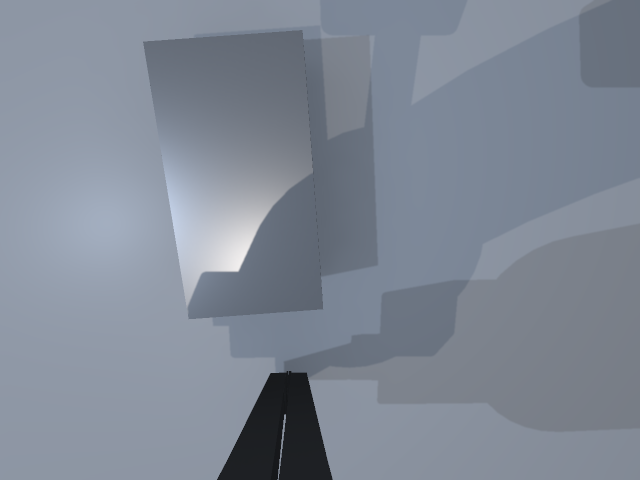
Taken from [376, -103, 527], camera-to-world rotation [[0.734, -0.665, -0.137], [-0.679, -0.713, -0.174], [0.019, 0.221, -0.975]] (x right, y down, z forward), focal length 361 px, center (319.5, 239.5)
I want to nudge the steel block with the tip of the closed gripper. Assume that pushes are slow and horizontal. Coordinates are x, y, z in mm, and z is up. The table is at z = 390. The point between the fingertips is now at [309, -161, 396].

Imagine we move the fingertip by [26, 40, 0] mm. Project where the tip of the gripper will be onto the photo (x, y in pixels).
[264, 270]

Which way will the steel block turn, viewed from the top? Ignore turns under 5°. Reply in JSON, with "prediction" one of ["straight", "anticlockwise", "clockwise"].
{"prediction": "straight"}

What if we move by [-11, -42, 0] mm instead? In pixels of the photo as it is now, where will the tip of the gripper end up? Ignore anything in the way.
[338, 458]
